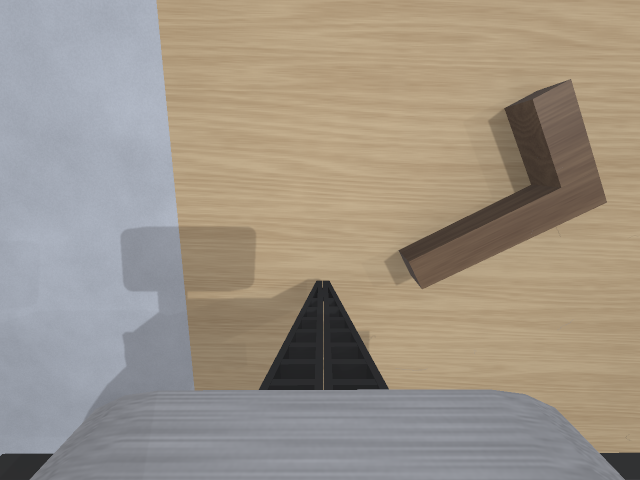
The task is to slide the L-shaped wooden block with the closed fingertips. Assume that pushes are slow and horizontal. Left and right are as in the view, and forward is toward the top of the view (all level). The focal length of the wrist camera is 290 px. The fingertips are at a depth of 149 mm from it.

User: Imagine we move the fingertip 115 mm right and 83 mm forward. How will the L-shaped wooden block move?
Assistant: It slides, and turns clockwise by about 20° (seen from above).

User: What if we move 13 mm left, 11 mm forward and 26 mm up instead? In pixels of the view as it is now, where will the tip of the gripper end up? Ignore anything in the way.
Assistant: (292, 297)

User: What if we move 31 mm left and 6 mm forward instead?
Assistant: (262, 283)

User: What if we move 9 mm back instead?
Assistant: (322, 310)
